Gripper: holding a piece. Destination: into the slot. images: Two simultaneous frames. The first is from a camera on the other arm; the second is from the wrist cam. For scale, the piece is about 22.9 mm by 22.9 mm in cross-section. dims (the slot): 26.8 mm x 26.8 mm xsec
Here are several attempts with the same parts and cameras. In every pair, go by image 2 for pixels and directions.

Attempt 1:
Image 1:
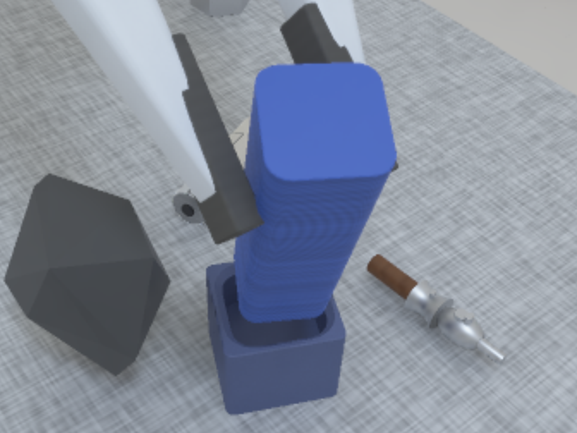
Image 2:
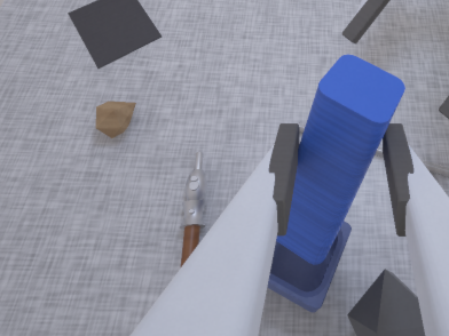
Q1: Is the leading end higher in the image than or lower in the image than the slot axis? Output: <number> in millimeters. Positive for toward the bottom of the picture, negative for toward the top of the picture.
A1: -4.6

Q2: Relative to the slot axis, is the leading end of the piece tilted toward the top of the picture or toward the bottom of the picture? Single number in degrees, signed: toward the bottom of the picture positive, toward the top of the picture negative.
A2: 19

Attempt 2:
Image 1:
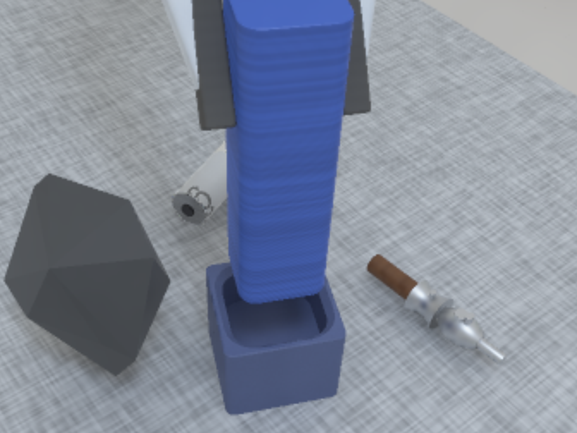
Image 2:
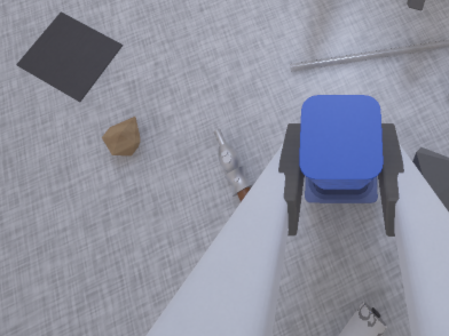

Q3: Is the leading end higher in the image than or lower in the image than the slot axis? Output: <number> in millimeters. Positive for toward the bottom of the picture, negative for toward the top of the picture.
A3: 0.0

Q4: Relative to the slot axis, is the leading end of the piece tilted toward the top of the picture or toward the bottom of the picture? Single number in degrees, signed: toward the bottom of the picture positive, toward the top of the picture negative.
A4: 0

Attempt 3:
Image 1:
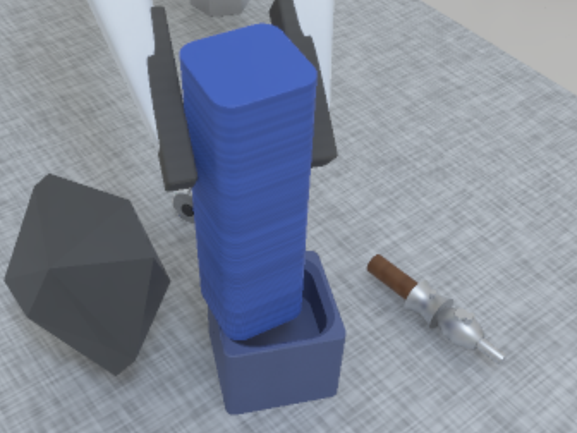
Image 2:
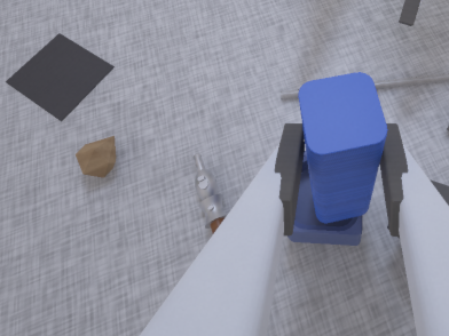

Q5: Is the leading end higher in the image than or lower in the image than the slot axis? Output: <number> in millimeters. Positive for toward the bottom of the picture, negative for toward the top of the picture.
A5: 0.5

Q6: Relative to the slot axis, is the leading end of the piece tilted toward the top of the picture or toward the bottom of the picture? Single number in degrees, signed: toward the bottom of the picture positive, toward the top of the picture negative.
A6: 3
